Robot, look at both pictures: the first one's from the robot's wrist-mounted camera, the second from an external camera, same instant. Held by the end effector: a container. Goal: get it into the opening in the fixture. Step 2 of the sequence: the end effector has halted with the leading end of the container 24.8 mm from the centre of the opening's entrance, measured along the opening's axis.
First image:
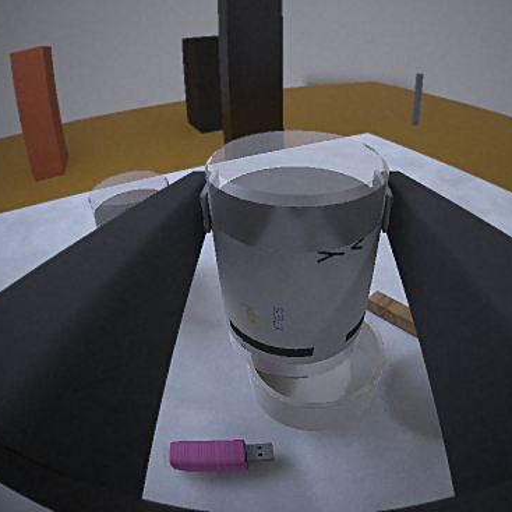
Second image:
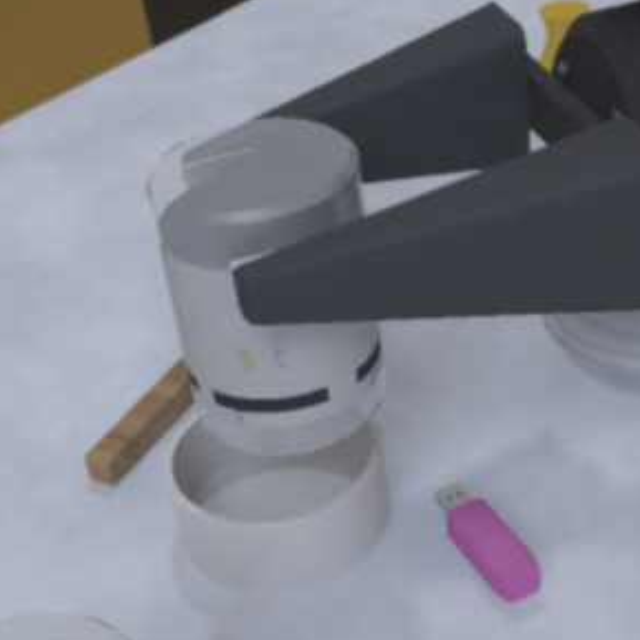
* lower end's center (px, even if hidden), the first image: [294, 326]
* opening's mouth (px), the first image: [315, 347]
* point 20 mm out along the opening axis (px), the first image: [317, 321]
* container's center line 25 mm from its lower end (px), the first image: [295, 283]
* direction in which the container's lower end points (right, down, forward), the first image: [-0.01, 0.91, 0.42]
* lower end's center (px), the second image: [291, 398]
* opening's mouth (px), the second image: [272, 449]
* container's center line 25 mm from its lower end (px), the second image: [279, 327]
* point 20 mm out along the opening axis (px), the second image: [262, 398]
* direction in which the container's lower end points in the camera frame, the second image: [0.11, 0.79, 0.60]
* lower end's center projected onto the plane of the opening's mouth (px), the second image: [303, 463]
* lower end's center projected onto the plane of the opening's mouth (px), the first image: [294, 359]
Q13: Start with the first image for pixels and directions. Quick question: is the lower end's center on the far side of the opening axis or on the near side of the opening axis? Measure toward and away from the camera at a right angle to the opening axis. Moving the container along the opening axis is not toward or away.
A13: near side
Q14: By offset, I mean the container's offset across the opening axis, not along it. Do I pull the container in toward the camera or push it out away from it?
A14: Push it out away from the camera, 7.8 mm.
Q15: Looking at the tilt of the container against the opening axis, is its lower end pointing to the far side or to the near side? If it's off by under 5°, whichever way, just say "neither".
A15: neither
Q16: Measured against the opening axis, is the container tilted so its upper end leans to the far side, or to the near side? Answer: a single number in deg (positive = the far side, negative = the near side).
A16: 0
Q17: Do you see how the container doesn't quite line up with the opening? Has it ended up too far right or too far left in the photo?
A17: It's ended up too far left.
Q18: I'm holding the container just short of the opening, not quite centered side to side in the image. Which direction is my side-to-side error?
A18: Leftward.
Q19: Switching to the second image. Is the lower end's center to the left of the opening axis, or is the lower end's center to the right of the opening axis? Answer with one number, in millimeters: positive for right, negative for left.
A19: 8.5
